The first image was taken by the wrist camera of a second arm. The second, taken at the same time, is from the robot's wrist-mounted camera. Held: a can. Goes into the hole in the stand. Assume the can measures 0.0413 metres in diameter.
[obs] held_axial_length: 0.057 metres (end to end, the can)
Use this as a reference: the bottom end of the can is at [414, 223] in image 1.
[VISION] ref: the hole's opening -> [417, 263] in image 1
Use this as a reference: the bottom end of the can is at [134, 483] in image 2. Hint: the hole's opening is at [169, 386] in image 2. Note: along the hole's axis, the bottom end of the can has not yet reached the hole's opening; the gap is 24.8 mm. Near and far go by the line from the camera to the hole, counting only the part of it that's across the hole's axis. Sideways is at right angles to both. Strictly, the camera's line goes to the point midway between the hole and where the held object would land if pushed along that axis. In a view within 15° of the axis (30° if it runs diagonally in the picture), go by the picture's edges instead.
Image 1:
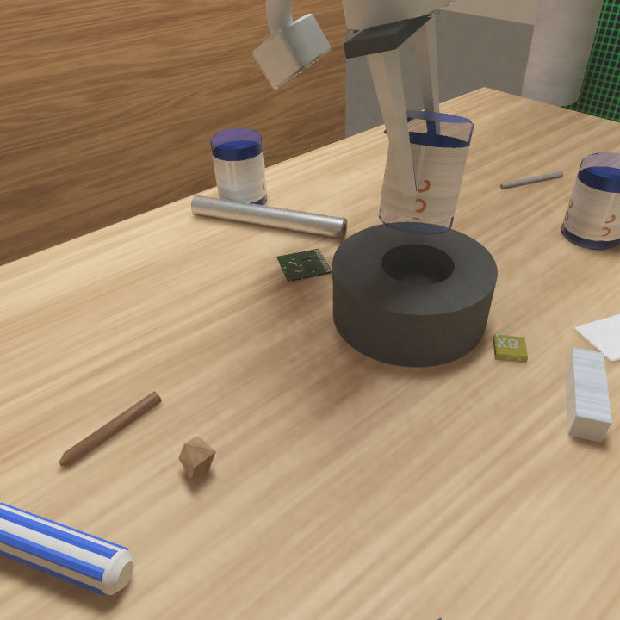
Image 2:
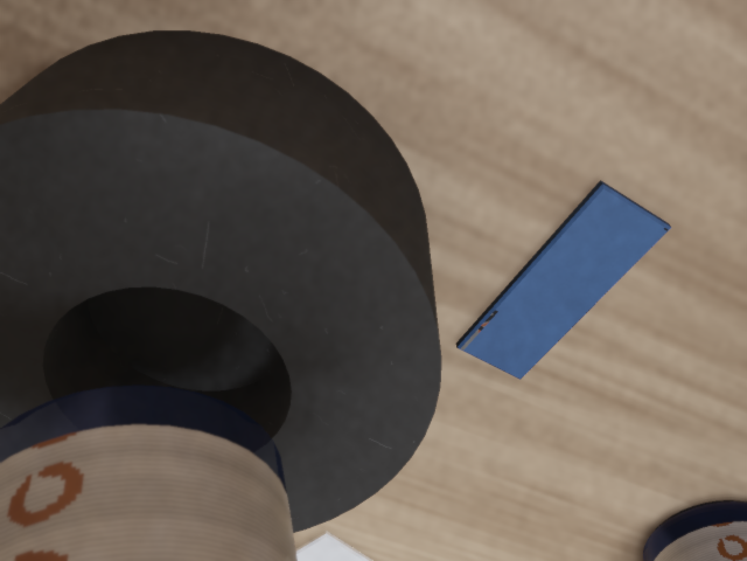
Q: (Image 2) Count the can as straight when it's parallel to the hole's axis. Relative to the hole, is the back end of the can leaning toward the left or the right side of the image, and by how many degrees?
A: Toward the right side, 13 degrees
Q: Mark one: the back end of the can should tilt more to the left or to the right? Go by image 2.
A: left
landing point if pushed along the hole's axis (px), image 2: [177, 365]
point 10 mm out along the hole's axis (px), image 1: [419, 249]
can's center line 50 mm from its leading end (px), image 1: [431, 131]
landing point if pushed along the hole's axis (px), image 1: [410, 259]
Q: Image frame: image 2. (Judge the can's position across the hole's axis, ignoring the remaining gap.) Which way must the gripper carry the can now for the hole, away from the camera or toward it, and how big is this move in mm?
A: Away from the camera, 5.4 mm.
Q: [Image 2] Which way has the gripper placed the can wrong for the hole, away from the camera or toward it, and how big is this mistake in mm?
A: Toward the camera, 5.4 mm.
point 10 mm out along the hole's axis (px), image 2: [153, 429]
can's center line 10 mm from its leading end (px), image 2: [130, 546]
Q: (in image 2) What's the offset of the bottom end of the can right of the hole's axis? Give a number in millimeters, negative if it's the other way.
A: 0.0
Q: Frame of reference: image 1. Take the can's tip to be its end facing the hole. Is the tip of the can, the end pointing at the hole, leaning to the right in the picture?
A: No
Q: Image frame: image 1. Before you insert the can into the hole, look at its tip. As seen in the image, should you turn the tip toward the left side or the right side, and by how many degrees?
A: The right side, 4 degrees
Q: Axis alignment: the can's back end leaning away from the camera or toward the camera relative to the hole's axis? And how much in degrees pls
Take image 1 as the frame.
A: away, 13°
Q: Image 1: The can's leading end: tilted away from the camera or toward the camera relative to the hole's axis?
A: toward
